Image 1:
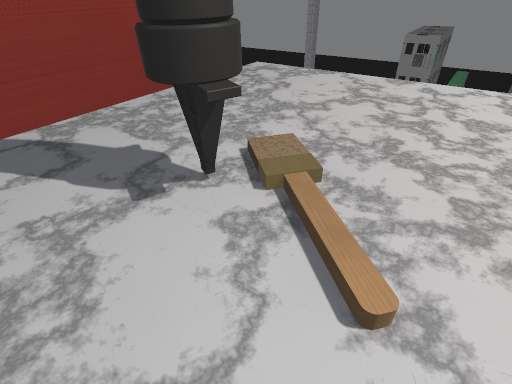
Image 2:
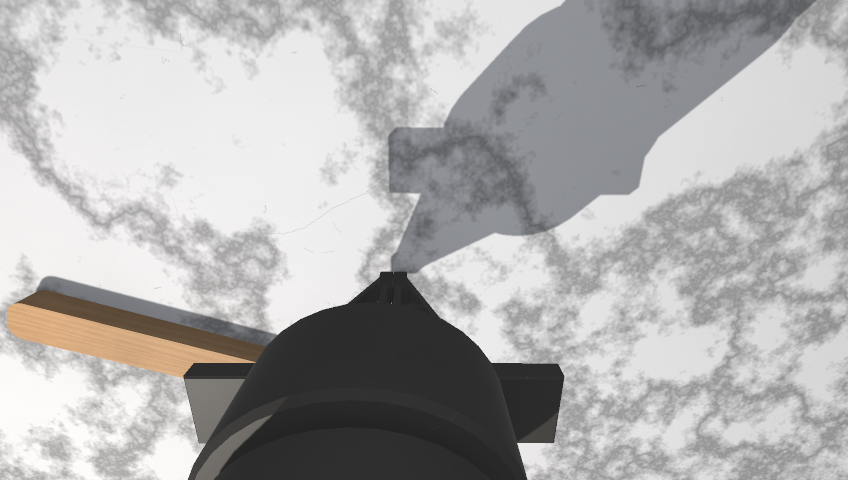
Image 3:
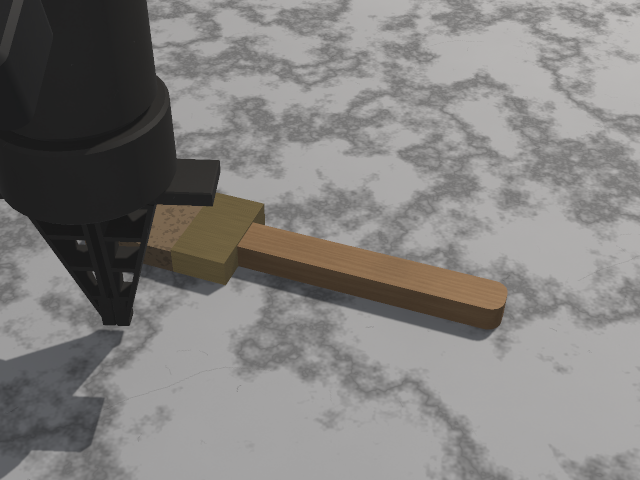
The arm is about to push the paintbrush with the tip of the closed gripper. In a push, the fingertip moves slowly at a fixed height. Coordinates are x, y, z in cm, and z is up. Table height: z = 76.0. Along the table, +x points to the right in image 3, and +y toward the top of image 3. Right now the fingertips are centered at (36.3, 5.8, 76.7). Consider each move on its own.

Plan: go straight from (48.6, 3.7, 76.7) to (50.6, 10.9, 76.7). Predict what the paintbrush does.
It slides, and turns counterclockwise by about 20° (seen from above).

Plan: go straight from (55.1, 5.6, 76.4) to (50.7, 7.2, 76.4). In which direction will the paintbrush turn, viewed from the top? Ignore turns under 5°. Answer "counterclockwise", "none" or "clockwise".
none

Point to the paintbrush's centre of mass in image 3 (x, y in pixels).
(254, 246)
